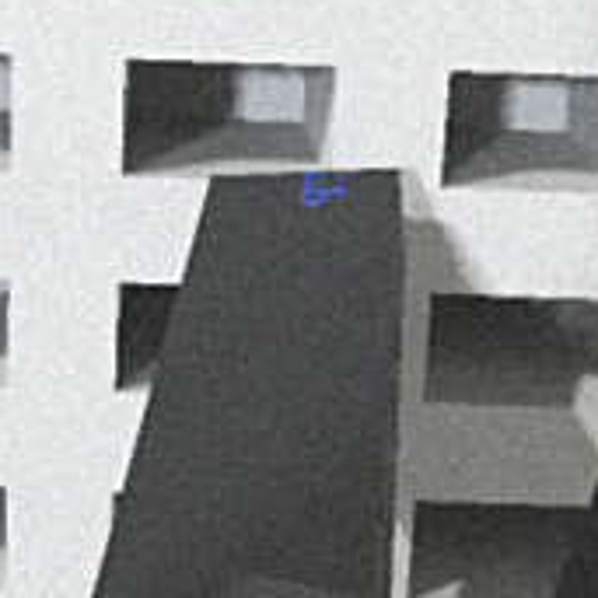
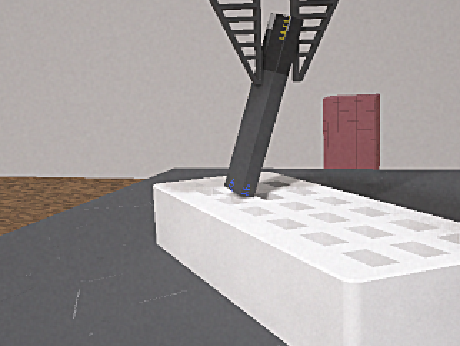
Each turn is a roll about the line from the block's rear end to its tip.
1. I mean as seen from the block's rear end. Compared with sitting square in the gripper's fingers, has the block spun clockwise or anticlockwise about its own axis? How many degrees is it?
22° anticlockwise

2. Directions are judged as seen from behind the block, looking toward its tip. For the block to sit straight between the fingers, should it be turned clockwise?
yes

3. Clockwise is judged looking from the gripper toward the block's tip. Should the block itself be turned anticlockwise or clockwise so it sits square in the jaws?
clockwise

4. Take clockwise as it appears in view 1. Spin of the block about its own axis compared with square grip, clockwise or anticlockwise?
anticlockwise
